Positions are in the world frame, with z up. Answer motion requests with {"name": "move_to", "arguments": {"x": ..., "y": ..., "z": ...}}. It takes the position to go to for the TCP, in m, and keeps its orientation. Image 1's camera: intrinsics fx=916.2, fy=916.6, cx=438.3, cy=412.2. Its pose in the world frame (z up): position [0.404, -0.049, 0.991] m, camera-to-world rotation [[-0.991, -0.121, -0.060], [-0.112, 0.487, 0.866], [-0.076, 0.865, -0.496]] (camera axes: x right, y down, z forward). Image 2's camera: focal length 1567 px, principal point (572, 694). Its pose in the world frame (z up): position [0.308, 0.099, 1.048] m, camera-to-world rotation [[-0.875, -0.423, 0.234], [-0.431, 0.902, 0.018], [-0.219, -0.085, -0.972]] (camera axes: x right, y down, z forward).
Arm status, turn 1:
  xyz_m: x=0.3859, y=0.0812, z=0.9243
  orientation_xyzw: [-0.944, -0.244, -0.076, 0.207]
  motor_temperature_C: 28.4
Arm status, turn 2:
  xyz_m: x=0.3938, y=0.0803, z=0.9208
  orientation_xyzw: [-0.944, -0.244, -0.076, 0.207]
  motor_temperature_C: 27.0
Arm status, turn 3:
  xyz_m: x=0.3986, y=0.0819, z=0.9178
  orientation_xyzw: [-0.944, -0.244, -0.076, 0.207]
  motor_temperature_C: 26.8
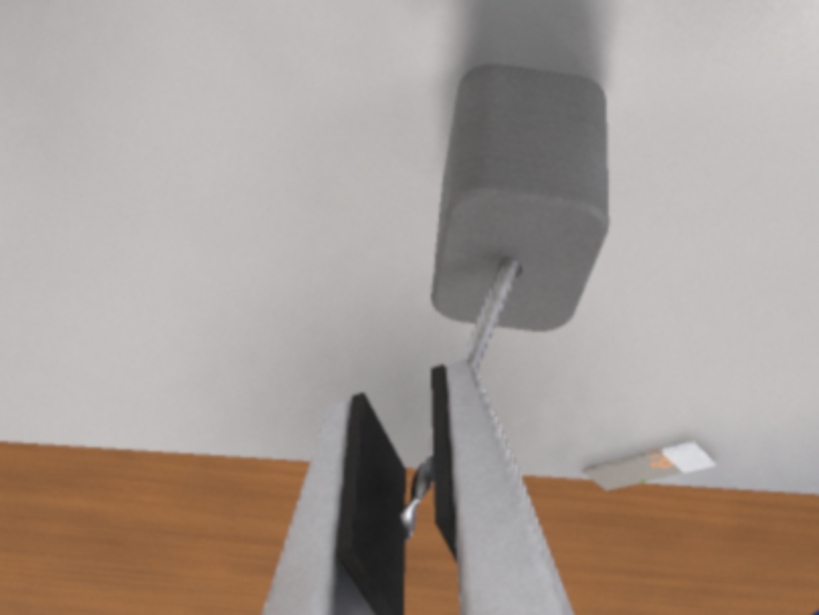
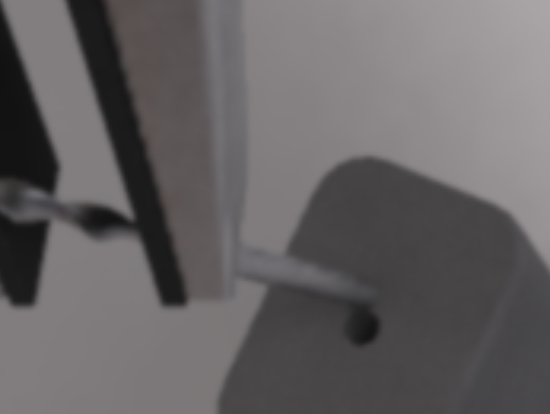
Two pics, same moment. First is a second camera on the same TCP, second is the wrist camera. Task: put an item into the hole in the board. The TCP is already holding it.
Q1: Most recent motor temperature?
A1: 26.8 C
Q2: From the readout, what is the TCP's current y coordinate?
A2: 0.0819 m
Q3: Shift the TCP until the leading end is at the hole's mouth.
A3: {"name": "move_to", "arguments": {"x": 0.3982, "y": 0.0854, "z": 0.9172}}
